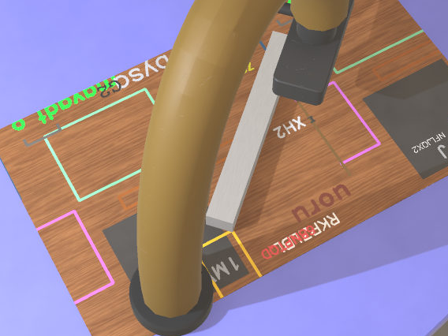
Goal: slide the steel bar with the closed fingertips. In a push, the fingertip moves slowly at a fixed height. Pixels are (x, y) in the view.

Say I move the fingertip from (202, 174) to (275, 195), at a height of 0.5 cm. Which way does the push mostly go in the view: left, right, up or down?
right

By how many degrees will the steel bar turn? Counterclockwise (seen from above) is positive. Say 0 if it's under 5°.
27
